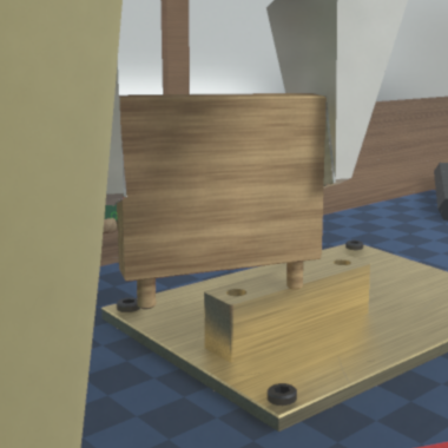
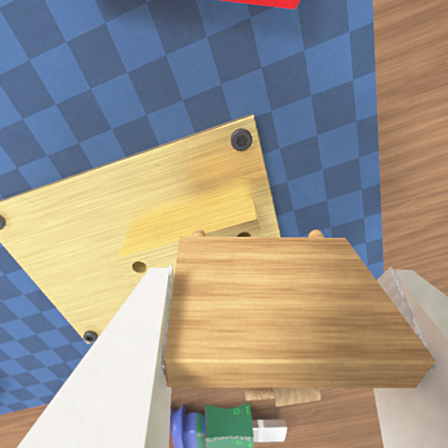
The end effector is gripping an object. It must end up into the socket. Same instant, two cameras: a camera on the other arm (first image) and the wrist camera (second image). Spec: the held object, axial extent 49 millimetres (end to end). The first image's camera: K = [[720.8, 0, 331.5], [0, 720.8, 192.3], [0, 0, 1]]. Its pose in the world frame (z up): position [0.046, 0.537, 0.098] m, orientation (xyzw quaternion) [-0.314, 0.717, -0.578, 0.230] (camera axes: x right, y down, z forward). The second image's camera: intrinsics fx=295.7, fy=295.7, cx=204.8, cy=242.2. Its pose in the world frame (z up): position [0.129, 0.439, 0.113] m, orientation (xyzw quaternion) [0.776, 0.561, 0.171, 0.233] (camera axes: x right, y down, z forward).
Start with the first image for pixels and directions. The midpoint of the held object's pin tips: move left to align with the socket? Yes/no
No
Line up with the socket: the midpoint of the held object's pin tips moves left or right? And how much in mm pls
Right, 17 mm
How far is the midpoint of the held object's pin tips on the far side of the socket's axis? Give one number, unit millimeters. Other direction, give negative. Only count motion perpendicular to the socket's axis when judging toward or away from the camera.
-15
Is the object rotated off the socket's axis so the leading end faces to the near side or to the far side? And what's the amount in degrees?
0°
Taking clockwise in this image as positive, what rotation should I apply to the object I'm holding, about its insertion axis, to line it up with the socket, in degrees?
-19°
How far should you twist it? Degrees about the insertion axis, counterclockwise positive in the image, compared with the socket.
+19
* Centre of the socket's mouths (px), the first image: [292, 276]
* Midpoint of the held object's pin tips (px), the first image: [223, 296]
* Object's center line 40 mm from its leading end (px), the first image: [223, 133]
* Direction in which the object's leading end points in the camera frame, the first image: [-0.03, 0.97, 0.23]
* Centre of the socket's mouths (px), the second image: [190, 253]
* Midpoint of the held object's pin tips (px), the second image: [256, 233]
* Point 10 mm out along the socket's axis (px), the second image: [188, 272]
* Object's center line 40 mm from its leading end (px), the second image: [285, 336]
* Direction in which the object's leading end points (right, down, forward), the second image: [0.00, -0.55, 0.83]
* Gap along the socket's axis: 0 mm
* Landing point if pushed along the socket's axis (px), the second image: [256, 233]
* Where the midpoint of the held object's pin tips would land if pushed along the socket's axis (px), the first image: [223, 297]
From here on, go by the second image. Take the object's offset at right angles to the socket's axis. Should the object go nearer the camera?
No
